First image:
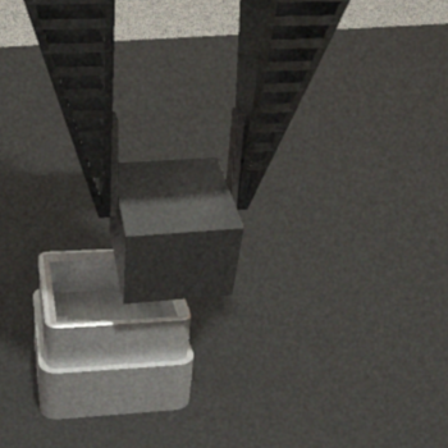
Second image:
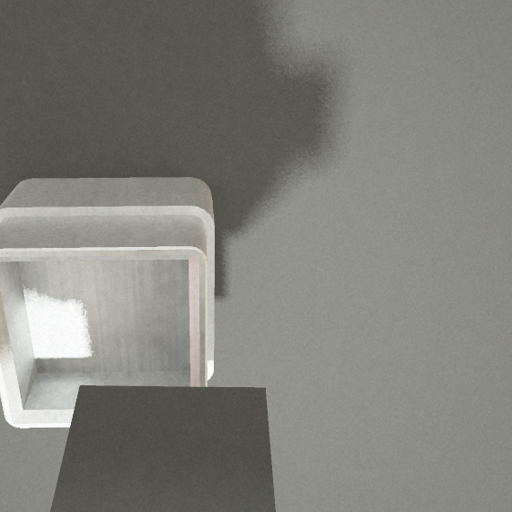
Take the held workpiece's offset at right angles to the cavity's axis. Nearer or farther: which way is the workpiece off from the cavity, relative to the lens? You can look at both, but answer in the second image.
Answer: Farther
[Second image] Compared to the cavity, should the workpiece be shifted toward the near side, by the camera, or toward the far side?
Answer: Toward the near side, 8.7 mm.
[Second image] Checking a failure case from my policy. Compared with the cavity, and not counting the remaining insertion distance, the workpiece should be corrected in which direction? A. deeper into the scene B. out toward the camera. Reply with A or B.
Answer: B
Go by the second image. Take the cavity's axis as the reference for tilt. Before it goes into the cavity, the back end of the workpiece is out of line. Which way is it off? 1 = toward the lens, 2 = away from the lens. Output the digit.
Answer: 2
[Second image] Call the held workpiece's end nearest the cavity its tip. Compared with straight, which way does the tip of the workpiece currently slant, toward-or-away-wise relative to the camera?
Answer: Toward the camera
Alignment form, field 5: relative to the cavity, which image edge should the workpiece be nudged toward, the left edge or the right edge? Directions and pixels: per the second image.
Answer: Left edge
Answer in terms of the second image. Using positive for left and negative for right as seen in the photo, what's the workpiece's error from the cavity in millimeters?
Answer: -17.0 mm
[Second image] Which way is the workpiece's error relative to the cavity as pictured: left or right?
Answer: Right
